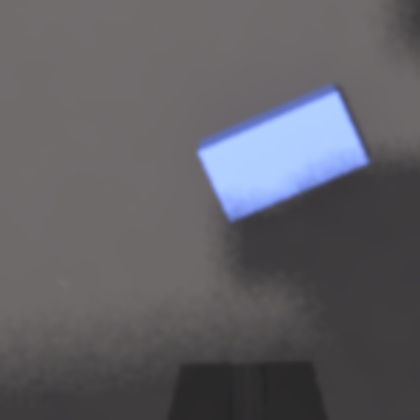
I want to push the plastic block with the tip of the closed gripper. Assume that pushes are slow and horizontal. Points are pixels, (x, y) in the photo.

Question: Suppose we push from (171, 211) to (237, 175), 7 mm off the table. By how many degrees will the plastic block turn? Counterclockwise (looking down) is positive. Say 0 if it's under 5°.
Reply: 0

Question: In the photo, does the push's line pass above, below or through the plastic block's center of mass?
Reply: Through it

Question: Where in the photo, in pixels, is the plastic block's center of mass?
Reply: (282, 151)
